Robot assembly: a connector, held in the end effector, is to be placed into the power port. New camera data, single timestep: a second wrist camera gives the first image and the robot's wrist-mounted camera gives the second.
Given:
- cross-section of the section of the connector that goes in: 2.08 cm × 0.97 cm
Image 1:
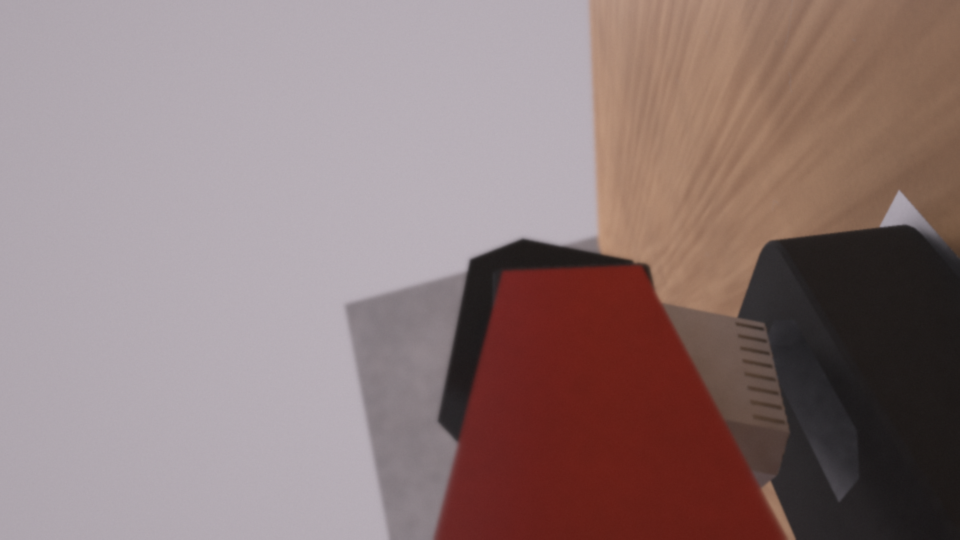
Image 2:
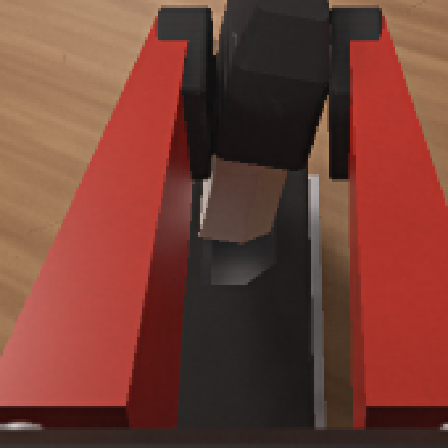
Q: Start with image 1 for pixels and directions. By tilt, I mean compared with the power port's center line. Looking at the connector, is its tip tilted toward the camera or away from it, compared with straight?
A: away
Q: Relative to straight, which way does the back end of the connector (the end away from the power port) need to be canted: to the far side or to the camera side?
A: Far side
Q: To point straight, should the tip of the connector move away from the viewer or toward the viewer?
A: toward
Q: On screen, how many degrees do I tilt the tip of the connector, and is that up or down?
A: 17°, up
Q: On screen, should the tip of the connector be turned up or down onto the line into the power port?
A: up
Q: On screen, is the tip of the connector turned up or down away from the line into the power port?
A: down
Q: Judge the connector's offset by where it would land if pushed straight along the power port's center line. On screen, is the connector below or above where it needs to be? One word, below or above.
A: above
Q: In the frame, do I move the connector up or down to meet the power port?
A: down
